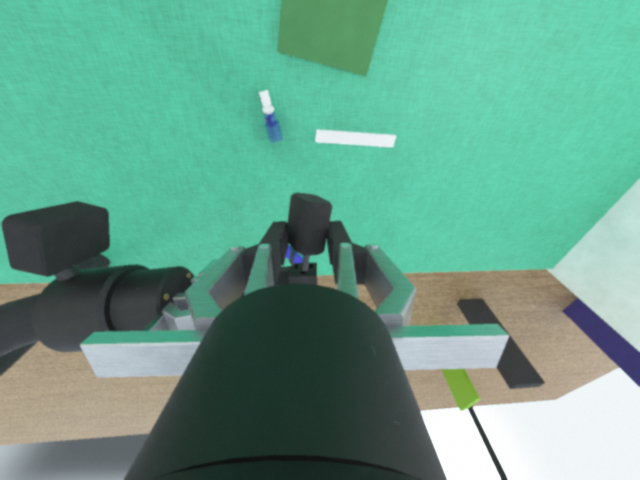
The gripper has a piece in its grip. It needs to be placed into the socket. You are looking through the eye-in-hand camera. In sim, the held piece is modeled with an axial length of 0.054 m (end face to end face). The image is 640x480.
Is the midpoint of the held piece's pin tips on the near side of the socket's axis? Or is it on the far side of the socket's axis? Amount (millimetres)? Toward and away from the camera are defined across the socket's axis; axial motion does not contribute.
near side, 12 mm

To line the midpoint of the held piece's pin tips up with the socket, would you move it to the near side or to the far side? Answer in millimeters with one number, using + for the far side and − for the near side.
12

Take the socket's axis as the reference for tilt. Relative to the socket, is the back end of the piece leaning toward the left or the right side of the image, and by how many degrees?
Toward the right side, 9 degrees

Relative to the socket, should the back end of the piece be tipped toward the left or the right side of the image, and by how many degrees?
Toward the left side, 9 degrees

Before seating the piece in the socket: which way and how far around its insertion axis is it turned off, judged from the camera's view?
counterclockwise 25°

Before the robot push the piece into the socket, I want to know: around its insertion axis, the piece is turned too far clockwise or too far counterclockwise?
Too far counterclockwise
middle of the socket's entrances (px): [303, 269]
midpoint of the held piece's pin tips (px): [301, 266]
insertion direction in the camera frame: [0.00, 0.94, 0.35]
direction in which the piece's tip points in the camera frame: [-0.16, 0.93, 0.34]
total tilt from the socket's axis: 9°
